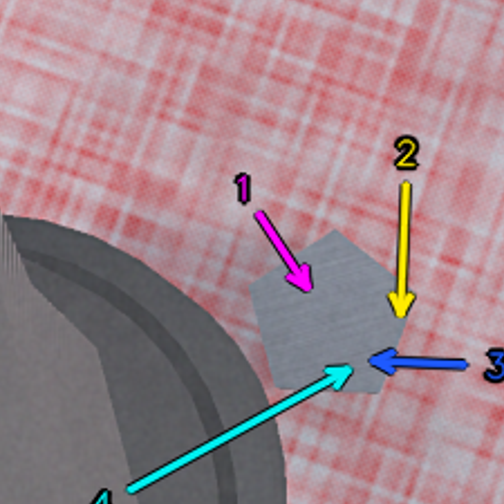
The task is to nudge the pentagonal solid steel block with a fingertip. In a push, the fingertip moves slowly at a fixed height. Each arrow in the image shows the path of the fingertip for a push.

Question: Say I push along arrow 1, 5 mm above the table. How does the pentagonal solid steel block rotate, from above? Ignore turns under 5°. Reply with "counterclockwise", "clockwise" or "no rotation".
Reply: no rotation
